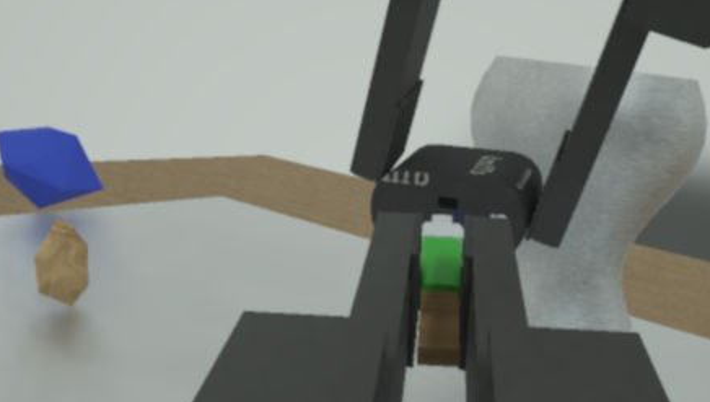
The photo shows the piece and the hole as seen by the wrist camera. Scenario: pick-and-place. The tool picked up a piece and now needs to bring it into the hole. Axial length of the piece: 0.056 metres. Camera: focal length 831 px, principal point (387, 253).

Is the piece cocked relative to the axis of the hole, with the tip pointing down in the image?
no

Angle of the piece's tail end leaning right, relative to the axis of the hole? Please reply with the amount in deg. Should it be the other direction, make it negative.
13

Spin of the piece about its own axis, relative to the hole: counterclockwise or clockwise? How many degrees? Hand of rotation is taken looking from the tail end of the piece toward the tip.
0°

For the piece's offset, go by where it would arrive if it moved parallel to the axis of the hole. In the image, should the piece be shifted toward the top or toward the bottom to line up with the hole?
Toward the top
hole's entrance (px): (447, 203)
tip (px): (442, 219)
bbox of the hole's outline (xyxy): [437, 196, 458, 210]
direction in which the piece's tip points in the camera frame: [0.07, -0.41, 0.91]
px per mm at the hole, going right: 4.5
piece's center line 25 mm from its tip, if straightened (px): (409, 260)
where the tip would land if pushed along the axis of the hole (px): (451, 208)
